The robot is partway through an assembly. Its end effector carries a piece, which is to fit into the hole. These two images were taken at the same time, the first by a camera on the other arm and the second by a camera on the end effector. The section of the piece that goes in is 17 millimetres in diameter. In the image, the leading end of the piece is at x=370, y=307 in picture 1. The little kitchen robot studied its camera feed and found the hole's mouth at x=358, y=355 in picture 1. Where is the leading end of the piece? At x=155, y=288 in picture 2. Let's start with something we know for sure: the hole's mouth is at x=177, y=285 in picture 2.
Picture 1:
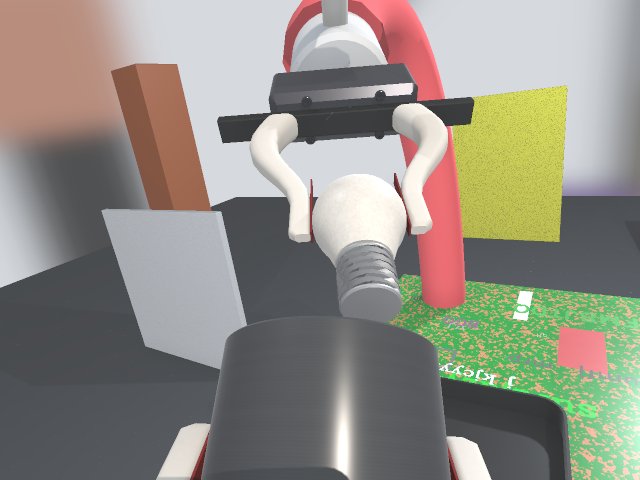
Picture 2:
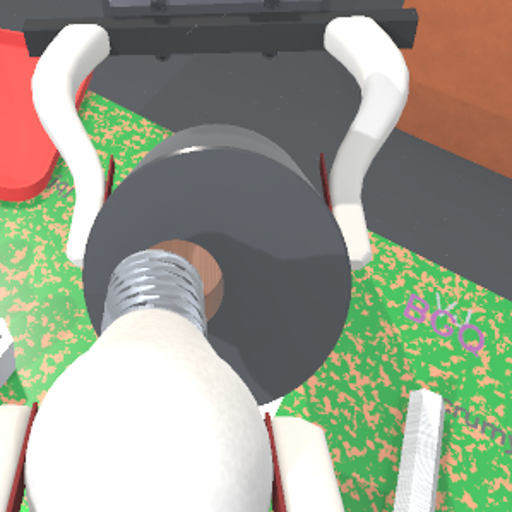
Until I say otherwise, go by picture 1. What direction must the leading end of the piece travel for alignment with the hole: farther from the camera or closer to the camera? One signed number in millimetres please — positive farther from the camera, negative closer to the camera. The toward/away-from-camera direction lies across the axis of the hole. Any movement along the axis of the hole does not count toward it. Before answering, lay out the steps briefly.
Picture 1: leading end at x=370, y=307, hole at x=358, y=355
Picture 2: leading end at x=155, y=288, hole at x=177, y=285
Let g be the gap along the axis, d the offset away from picture 1's camera, and s the offset to the right in picture 1
s ≈ 3.2 mm
In picture 1 it looks 11.9 mm out along the axis: 0.96 g - 0.27 d = 11.9
In picture 2 it looks 1.3 mm out along the axis: 0.31 g + 0.94 d + 0.14 s = 1.3
Solving: g = 11.6 mm, d = -2.9 mm
Answer: 2.9
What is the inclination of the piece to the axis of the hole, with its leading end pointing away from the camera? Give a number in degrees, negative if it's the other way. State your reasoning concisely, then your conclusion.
Leading end at x=370, y=307
50 mm back along its center line: x=355, y=196
If it were straight, that would be at x=368, y=162
The difference has a component of 28.4 px farther from the camera
At about 1.92 px/mm, that's 28.4 / 1.92 = 14.8 mm
Its rear end leans asin(14.8 / 50) = 17° that way, so its leading end points closer to the camera
Answer: -17
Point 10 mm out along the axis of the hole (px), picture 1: x=358, y=317
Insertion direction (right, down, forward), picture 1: [-0.05, 0.85, -0.53]
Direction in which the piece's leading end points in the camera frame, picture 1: [0.02, 0.65, -0.76]
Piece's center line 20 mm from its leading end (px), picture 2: x=152, y=370
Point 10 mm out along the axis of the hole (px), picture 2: x=173, y=303
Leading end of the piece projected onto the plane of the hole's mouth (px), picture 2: x=161, y=269
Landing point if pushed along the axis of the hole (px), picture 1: x=371, y=352
